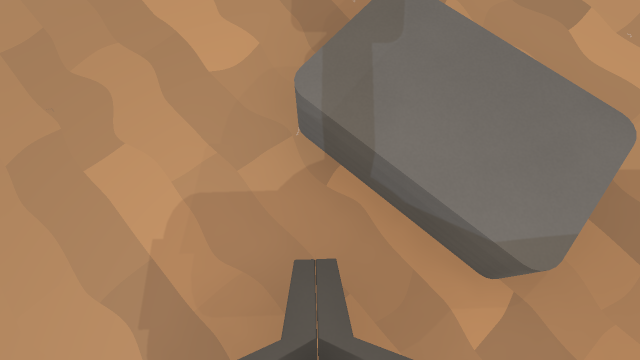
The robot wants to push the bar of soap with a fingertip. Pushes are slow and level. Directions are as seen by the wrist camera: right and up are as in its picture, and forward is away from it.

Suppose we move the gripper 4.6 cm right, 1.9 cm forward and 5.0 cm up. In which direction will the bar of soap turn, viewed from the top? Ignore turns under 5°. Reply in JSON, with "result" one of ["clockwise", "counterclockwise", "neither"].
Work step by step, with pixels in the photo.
The push goes from [315, 285] to [455, 115].
In the photo, it goes mostly up.
The center of mass is at [446, 125]. Projected to the push's height, it's at [442, 130].
The push's line passes through the center of mass.
Pushing up, through the center of mass, slides it with almost no turn.
Answer: {"result": "neither"}
